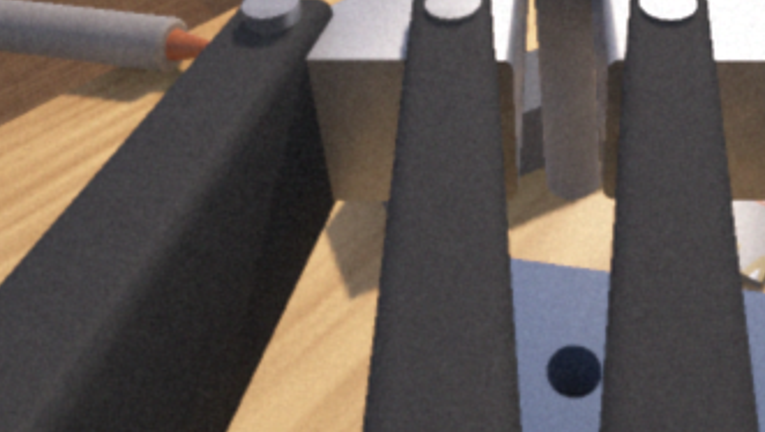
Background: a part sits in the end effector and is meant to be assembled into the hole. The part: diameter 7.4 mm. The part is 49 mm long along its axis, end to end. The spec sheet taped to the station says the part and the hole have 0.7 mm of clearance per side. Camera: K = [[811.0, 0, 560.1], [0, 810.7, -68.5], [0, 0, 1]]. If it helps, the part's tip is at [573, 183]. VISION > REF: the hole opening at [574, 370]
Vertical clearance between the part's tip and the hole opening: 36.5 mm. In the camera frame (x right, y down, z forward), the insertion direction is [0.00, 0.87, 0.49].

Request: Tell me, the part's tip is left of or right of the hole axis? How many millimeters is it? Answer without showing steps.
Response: Left, 0.5 mm

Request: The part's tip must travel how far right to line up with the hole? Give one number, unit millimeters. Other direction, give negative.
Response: 0.5

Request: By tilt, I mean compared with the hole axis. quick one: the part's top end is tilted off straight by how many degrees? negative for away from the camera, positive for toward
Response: -6°

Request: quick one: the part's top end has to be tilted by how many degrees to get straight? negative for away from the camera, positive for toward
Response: +6°

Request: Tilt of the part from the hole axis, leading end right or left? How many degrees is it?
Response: Right, 3°

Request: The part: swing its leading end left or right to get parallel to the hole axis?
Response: Left

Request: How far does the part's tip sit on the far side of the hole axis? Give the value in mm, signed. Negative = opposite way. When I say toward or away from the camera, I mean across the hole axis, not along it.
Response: 4.1

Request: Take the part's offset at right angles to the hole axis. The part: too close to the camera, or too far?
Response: Too far

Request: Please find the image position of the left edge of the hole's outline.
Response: [546, 370]

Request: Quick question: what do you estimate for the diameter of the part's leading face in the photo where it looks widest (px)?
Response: 53 px

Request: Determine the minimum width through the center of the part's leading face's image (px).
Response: 36 px

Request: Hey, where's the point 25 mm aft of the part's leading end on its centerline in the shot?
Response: [564, 25]

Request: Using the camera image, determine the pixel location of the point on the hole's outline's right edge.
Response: [602, 371]

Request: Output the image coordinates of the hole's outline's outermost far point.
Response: [574, 344]

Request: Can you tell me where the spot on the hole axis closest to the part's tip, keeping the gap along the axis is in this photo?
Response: [576, 206]

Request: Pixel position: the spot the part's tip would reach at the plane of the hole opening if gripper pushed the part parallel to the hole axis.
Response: [571, 346]

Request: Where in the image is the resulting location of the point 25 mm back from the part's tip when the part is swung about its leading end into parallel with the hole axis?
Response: [574, 37]
